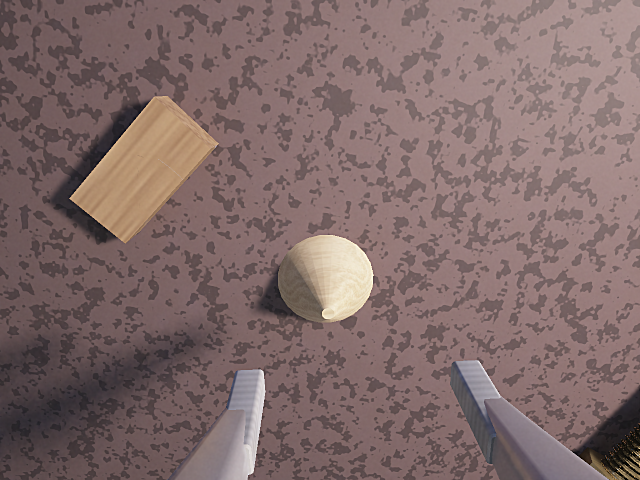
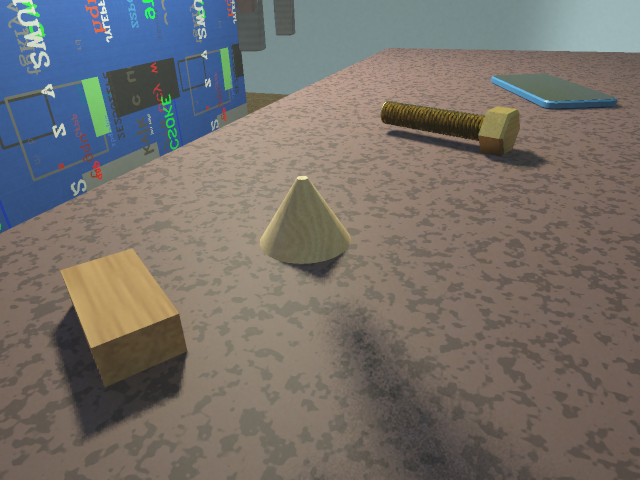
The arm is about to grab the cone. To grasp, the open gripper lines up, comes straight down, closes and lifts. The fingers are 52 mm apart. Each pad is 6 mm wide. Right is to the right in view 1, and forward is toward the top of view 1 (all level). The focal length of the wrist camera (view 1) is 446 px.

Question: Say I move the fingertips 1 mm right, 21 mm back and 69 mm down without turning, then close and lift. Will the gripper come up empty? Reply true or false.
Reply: true

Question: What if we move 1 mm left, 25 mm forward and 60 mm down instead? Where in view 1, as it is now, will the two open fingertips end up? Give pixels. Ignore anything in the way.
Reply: (274, 230) and (407, 225)

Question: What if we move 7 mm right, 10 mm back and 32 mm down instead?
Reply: (293, 349) and (439, 343)
